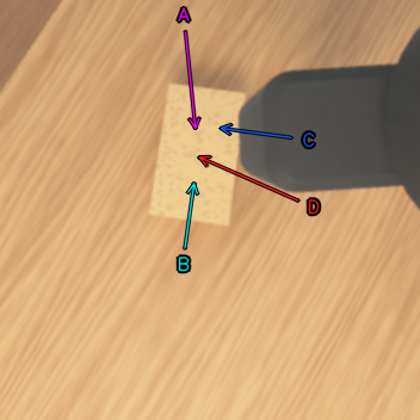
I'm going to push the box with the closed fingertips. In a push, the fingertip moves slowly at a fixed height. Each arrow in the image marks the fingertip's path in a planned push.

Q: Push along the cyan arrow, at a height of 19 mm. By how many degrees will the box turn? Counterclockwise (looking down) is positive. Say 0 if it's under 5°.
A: 0

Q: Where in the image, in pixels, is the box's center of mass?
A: [198, 155]

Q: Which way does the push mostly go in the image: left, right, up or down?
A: up

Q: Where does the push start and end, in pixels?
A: From [184, 248] to [194, 183]
